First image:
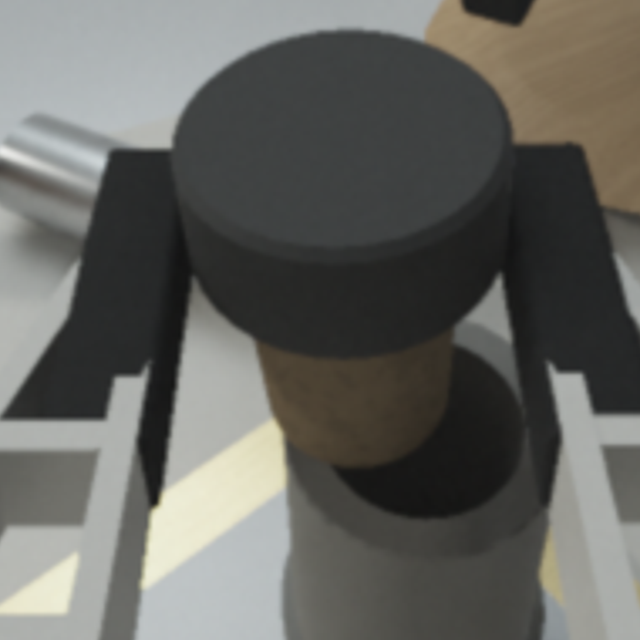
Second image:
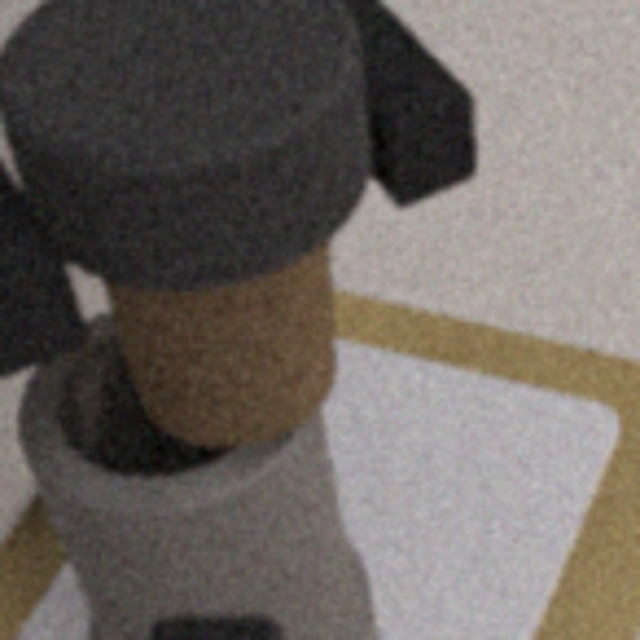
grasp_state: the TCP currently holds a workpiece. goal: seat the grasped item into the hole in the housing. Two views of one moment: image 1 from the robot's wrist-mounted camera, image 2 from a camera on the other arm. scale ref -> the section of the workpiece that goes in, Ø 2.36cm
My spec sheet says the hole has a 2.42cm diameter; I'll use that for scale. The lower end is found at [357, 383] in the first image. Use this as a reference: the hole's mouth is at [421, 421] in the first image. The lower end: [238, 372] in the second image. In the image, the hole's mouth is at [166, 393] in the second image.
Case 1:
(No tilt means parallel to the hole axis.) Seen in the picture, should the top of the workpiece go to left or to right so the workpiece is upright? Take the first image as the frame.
right

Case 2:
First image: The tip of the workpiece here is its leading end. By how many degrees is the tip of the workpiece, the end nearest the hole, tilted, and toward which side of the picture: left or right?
2° to the right

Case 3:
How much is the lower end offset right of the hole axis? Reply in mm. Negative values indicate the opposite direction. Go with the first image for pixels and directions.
-7.7

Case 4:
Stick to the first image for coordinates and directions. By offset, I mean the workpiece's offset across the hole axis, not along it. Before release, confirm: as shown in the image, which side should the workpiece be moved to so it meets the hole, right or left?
Right

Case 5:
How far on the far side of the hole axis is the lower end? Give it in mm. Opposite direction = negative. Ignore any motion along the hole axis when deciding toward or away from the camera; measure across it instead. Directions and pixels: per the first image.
+3.2
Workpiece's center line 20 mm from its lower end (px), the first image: [349, 272]
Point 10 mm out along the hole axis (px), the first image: [424, 369]
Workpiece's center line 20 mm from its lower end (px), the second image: [211, 231]
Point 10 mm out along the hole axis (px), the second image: [147, 328]
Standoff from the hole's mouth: 2.2 mm
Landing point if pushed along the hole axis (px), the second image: [241, 386]
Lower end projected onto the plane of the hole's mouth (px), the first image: [357, 394]
